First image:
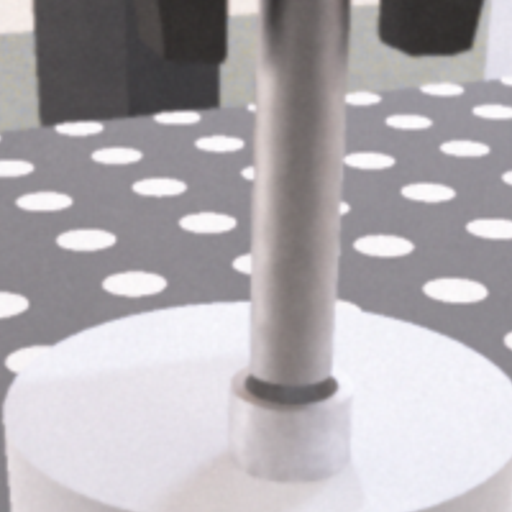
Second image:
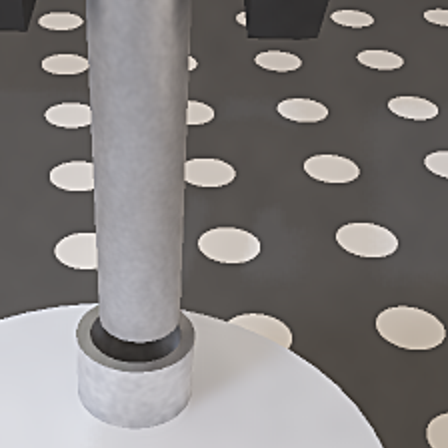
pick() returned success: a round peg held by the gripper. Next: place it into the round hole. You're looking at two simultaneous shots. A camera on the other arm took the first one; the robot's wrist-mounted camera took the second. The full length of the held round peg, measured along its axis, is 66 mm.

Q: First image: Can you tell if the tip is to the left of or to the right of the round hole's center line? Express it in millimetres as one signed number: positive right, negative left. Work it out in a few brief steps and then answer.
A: Tip at (290, 369), round hole at (291, 384)
Gap along the axis ≈ 2.3 mm
Pushed straight in, it lands at (290, 386)
Its miss has a component of 1.6 px left
Scale that way ≈ 8.22 px/mm
Offset = 1.6 / 8.22 = 0.2 mm
=> -0.2

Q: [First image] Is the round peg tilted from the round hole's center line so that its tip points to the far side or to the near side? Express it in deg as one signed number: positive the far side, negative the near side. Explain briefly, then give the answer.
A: If it were straight, the round peg would be seen about 66° from end-on
It's seen about 68° from end-on
Its back end leans 68 - 66 = 2° to the far side, so its tip points to the near side
=> -2
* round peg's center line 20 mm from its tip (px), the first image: (296, 206)
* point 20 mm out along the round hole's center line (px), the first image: (296, 225)
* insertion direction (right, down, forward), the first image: [-0.01, 0.87, 0.50]
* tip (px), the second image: (139, 315)
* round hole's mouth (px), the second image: (135, 332)
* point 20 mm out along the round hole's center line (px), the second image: (138, 193)
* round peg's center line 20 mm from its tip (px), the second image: (139, 175)
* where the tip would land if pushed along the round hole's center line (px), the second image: (139, 329)
